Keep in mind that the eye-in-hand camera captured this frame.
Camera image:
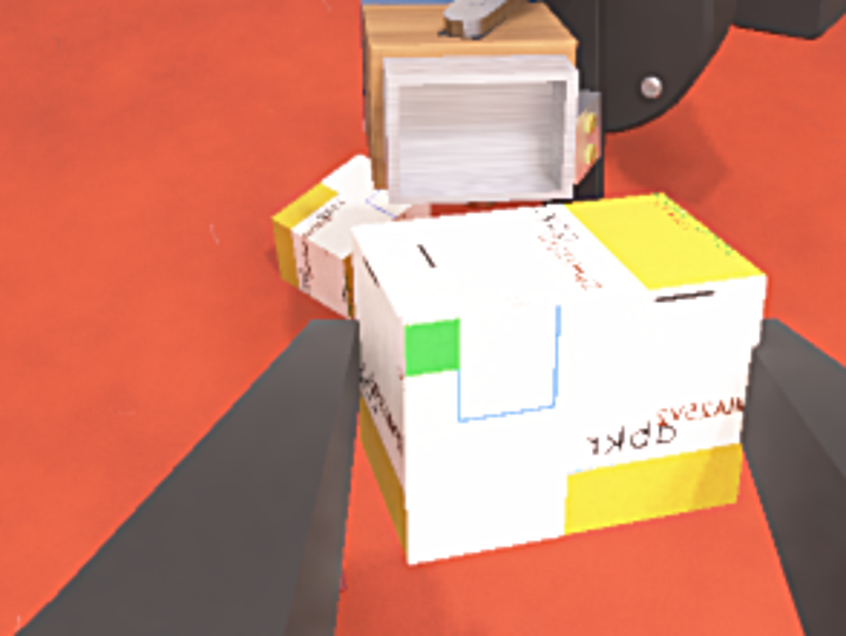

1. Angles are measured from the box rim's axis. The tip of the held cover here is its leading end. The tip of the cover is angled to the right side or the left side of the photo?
It is angled to the left side.
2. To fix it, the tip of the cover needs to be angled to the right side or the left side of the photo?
It needs to be angled to the right side.
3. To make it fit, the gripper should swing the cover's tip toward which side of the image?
Right
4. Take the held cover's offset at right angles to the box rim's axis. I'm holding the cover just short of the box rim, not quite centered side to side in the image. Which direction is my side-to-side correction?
Rightward.
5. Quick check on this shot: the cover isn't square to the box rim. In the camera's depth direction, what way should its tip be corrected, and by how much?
Away from the camera, 4°
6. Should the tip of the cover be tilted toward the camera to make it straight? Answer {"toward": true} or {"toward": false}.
{"toward": false}
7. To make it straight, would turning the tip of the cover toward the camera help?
No
